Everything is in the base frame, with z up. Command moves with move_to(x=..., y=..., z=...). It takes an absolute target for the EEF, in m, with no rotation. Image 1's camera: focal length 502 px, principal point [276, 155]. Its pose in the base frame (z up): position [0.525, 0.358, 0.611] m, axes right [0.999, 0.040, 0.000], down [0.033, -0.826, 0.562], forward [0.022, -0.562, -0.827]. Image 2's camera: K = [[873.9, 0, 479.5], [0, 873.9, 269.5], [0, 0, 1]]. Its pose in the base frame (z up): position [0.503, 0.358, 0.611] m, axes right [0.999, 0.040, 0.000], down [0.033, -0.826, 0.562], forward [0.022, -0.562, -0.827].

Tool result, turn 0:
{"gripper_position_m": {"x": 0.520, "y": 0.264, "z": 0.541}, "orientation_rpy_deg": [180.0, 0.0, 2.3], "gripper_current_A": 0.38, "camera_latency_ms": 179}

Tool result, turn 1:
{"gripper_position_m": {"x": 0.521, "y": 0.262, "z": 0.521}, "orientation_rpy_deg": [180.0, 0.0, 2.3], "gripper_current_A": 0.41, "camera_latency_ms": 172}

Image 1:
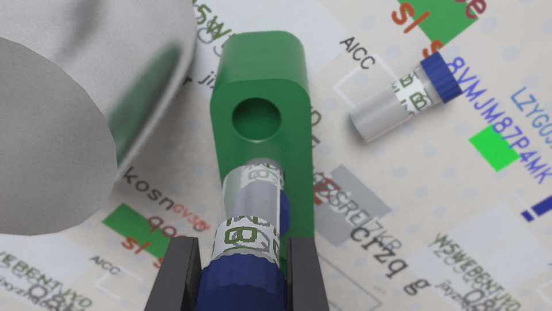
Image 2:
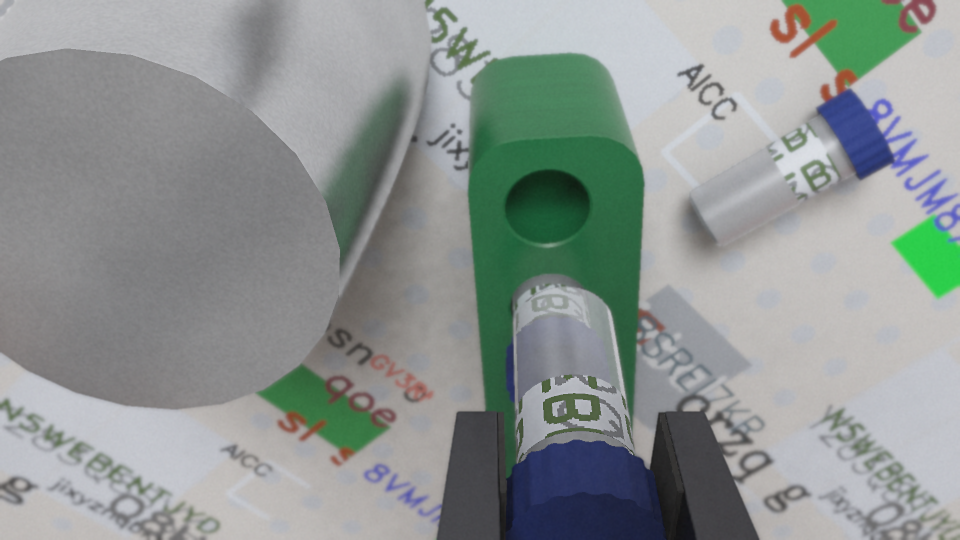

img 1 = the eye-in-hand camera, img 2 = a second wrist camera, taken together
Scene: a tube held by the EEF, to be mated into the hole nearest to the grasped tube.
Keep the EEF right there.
move_to(x=0.521, y=0.262, z=0.521)
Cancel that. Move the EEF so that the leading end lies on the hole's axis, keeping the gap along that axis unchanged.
move_to(x=0.521, y=0.261, z=0.521)
